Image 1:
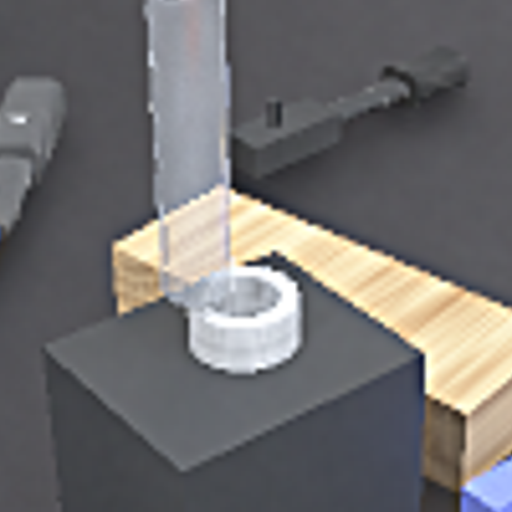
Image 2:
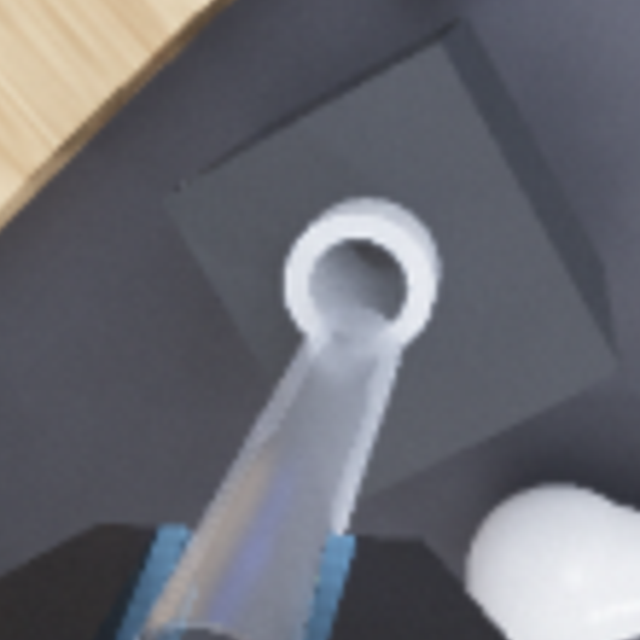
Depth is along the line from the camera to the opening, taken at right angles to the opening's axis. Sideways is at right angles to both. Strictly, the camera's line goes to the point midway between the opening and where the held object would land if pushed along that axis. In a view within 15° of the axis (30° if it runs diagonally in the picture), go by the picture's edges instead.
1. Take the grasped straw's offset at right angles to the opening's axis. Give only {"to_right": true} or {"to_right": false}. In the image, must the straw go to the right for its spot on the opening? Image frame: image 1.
{"to_right": true}
